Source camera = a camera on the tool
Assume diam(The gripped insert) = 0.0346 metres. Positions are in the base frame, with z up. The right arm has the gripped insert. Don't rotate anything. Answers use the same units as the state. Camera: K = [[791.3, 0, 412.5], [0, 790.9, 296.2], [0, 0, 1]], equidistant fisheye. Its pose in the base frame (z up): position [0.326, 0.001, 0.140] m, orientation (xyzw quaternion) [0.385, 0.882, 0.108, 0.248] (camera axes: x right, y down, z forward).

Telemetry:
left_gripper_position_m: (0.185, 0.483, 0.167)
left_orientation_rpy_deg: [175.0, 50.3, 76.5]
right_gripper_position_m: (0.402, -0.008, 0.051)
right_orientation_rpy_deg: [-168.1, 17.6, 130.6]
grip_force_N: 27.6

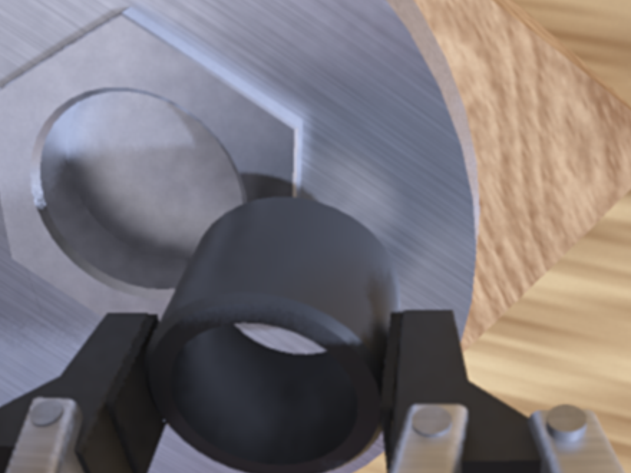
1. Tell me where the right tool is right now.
(0.402, -0.008, 0.051)

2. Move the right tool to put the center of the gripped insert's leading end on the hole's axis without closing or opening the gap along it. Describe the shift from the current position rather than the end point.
(0.009, -0.029, 0.010)

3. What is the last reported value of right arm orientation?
[-168.1, 17.6, 130.6]

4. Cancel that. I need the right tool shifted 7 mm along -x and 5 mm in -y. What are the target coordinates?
(0.395, -0.013, 0.051)
